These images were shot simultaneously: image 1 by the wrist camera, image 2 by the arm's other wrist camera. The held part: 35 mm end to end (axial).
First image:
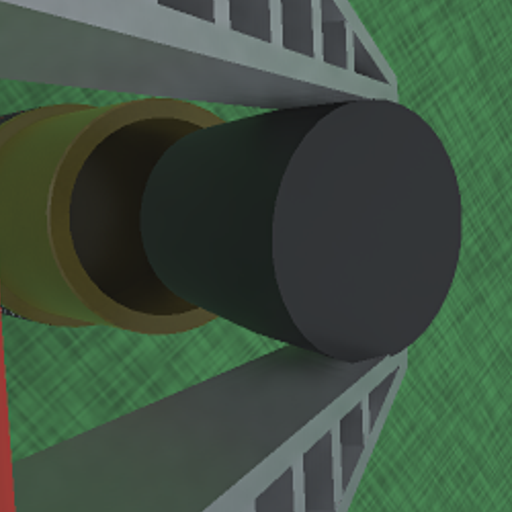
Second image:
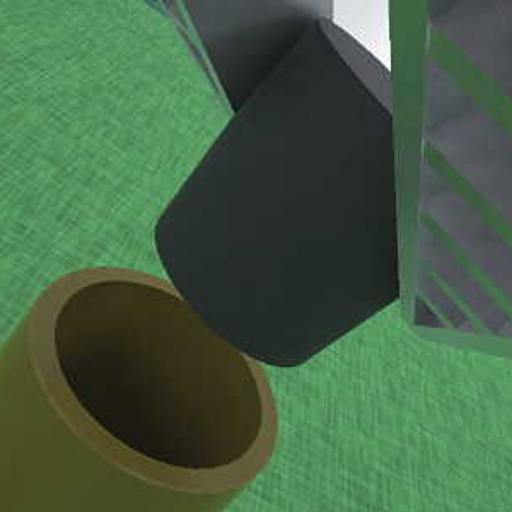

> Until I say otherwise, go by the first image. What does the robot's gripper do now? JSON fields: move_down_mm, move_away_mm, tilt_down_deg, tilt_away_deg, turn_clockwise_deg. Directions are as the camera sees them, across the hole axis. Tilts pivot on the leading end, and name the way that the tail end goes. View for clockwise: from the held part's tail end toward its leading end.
{"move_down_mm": 0.0, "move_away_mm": -0.3, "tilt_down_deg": -3, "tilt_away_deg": -6, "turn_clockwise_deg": 0}
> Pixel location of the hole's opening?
(169, 216)
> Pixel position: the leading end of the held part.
(222, 217)
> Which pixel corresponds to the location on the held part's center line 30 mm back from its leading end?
(350, 229)
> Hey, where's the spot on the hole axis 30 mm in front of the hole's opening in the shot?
(260, 217)
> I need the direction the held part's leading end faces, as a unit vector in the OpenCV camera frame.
[-0.76, -0.07, 0.65]
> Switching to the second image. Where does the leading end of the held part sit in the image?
(237, 284)
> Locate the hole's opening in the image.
(166, 366)
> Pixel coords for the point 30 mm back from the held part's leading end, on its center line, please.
(386, 140)
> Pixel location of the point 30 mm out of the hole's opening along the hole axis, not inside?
(287, 224)
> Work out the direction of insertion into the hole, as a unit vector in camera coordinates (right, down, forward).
[-0.64, 0.73, 0.26]
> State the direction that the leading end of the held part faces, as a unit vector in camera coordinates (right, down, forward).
[-0.71, 0.68, 0.18]
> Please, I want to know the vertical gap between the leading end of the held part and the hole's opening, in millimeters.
17.8 mm
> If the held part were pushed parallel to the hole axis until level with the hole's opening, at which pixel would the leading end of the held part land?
(167, 366)
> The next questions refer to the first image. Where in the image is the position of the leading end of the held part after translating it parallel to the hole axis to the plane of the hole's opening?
(170, 216)
